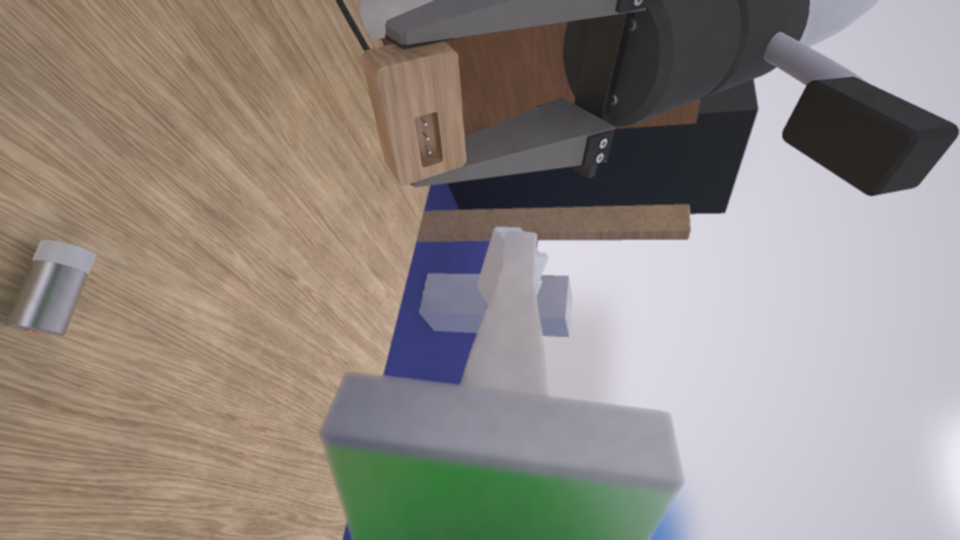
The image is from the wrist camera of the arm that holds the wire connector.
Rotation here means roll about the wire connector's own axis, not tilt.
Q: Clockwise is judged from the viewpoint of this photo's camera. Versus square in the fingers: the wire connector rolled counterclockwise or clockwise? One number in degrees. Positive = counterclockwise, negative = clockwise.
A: -13
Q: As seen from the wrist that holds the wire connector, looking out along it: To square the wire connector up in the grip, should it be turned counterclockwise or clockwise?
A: counterclockwise
